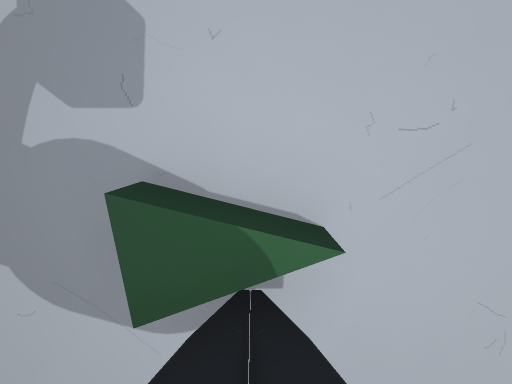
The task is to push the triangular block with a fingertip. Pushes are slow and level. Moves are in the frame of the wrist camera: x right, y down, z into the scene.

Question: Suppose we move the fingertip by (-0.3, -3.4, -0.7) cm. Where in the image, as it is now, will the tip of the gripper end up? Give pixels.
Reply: (244, 231)

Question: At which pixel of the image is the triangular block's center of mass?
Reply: (203, 245)

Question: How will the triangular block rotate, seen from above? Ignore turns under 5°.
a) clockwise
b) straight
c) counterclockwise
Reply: c
